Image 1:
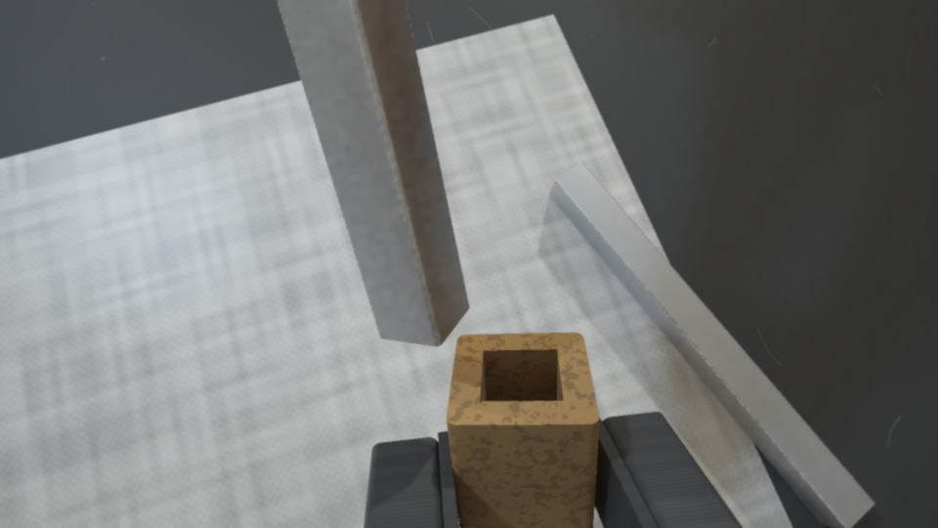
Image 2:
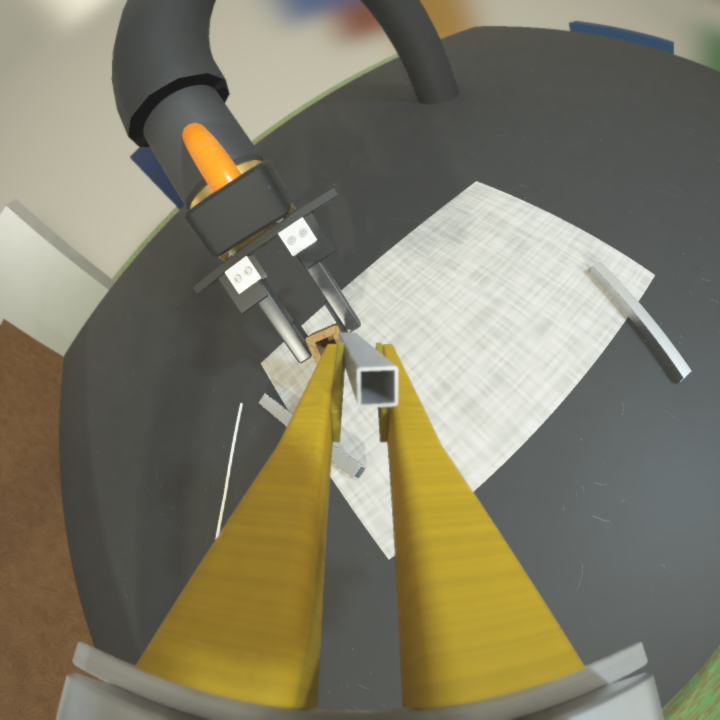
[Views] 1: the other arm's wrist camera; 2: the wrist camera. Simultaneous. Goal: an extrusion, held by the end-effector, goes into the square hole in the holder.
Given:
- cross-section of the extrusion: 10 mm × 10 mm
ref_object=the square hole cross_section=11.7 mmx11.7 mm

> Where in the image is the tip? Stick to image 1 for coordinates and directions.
(425, 321)
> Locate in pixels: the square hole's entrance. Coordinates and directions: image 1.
(520, 373)
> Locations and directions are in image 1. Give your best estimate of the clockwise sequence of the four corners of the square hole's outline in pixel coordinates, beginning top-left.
(483, 350), (557, 349), (563, 400), (479, 401)
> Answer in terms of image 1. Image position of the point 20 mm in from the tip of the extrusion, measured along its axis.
(392, 191)
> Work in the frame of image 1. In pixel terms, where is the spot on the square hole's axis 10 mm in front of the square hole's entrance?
(518, 318)
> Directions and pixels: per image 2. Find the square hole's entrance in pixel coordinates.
(327, 347)
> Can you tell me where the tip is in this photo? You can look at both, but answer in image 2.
(347, 341)
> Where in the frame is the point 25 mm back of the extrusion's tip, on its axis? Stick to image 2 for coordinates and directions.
(351, 346)
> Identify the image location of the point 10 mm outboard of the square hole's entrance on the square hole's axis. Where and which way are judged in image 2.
(325, 350)
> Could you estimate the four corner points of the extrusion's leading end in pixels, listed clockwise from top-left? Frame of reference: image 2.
(338, 332), (356, 332), (356, 350), (339, 350)
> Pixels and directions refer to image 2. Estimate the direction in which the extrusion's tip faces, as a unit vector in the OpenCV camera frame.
[-0.10, -0.16, 0.98]
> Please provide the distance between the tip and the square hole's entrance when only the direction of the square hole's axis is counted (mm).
9.8 mm
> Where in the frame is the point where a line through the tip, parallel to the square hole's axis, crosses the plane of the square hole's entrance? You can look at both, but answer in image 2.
(348, 339)
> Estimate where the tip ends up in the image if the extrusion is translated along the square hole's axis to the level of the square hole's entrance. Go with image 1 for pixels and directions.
(432, 375)
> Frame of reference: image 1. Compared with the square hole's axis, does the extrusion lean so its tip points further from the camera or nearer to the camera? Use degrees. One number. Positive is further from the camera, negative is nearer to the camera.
-0.9
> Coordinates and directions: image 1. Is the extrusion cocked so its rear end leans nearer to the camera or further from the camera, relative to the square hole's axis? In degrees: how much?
further, 0.9°
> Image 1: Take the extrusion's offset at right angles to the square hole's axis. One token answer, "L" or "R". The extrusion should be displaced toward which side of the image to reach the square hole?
R
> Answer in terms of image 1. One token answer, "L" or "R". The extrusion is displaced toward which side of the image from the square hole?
L
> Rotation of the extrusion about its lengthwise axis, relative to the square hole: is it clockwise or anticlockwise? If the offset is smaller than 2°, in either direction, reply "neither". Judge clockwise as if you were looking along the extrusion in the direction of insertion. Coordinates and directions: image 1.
clockwise
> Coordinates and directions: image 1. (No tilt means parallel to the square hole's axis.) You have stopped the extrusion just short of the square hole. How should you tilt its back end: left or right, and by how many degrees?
Right, 5.9°
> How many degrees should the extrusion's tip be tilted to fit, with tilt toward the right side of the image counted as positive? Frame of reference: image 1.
-5.9°
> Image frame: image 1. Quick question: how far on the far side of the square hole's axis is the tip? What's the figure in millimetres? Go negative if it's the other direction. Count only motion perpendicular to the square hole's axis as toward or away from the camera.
1.4
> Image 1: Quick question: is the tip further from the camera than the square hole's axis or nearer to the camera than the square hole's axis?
further
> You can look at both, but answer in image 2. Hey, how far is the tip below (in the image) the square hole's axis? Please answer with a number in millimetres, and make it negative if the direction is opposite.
-5.1
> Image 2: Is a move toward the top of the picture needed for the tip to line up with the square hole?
no
